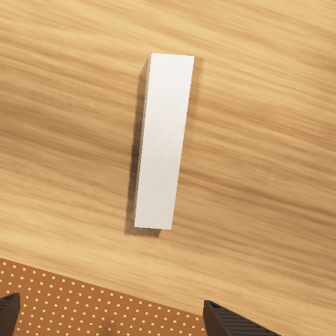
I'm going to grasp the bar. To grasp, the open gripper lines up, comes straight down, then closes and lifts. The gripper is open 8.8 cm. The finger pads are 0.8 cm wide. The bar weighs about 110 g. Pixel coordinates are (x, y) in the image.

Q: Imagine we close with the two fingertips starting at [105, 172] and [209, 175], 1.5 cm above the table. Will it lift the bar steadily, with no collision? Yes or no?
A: Yes
